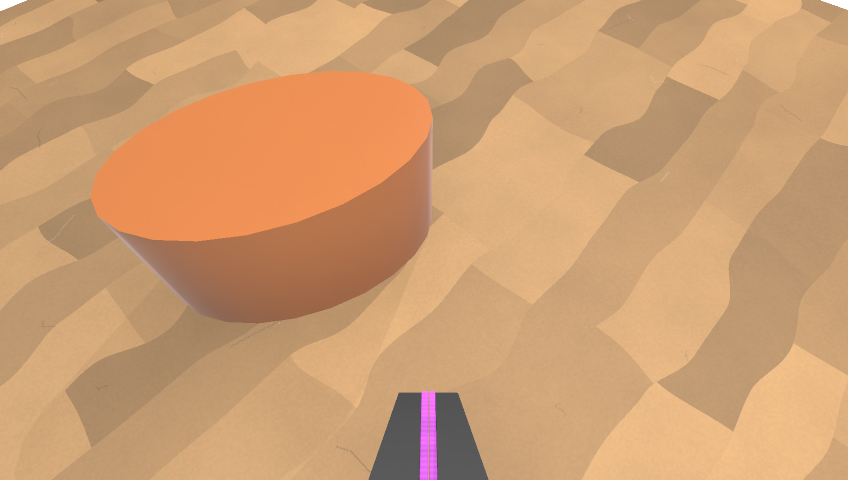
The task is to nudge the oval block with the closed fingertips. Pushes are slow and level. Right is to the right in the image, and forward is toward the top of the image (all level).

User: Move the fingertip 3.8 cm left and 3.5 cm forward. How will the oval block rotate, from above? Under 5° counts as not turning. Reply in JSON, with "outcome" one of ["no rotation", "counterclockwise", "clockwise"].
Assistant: {"outcome": "clockwise"}
